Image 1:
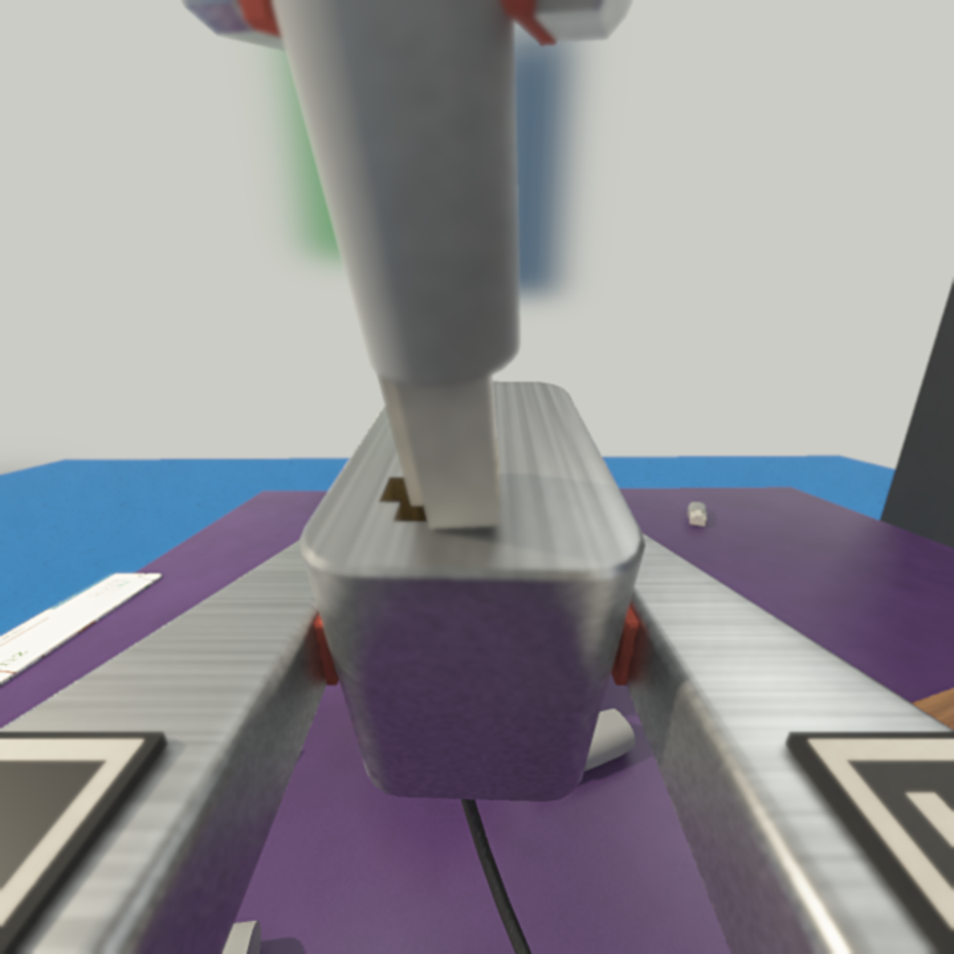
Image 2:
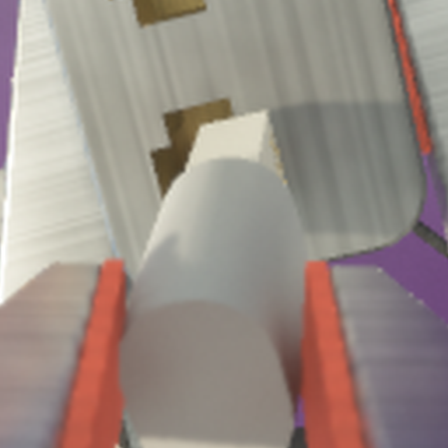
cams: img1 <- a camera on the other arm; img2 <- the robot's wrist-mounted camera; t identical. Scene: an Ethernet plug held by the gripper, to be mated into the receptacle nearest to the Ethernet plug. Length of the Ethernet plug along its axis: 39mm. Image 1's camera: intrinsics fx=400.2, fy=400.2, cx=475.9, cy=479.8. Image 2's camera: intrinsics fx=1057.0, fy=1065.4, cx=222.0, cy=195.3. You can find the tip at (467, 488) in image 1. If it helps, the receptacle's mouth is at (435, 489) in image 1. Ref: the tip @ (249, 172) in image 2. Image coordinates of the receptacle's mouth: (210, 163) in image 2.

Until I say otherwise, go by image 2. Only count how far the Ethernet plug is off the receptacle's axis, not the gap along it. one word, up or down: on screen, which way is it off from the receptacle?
down
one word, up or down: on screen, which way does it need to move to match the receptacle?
up
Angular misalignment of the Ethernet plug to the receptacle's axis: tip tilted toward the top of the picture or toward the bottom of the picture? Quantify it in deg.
9° up
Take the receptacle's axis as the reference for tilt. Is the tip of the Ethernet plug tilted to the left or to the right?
The tip is tilted to the right.
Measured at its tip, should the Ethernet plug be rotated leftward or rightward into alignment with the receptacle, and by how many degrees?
Leftward, 2°
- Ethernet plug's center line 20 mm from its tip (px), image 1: (439, 280)
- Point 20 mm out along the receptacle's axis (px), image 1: (421, 287)
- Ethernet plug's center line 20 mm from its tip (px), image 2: (231, 262)
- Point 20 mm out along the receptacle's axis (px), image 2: (194, 212)
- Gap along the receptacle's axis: 1.2 mm
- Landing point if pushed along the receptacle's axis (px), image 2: (249, 169)
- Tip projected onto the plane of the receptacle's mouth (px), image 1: (467, 497)
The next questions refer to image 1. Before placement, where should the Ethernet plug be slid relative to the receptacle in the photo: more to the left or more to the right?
It should be slid more to the left.
